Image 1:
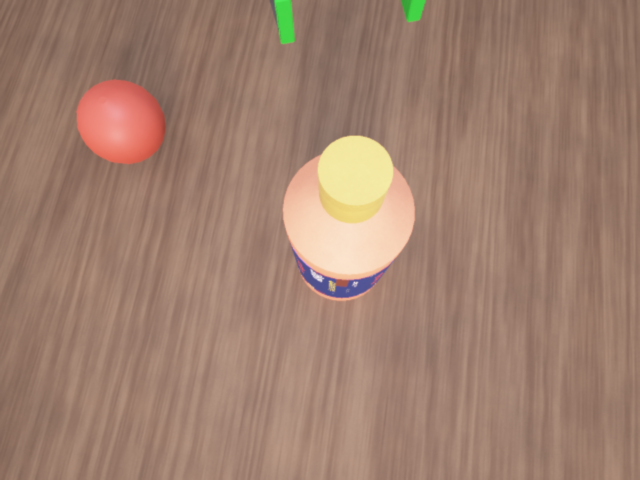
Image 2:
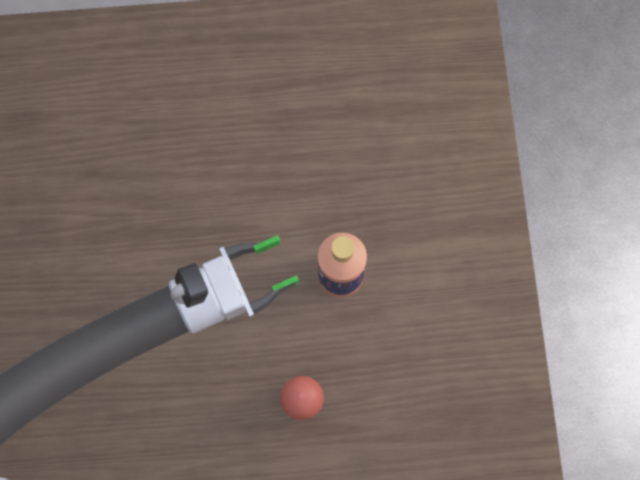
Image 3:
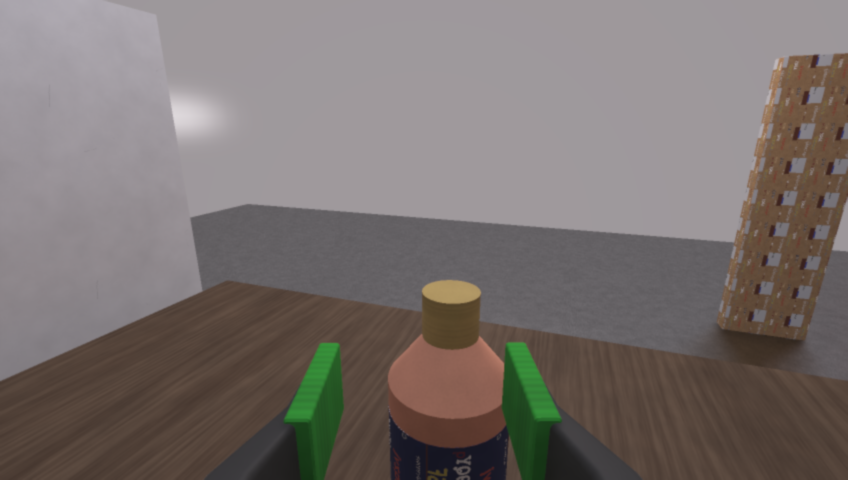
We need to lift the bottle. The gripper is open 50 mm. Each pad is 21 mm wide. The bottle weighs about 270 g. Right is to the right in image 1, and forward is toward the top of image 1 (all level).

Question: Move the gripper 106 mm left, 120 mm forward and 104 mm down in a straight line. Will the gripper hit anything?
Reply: No.
